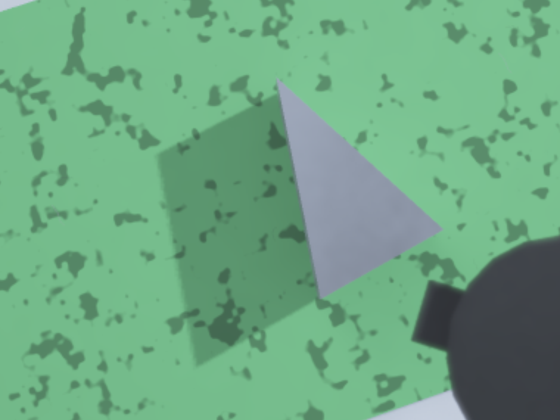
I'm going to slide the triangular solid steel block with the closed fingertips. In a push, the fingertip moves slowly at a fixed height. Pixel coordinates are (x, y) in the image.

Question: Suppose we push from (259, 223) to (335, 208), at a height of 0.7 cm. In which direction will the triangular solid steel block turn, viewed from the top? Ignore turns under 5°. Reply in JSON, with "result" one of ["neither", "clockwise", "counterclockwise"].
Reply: {"result": "neither"}
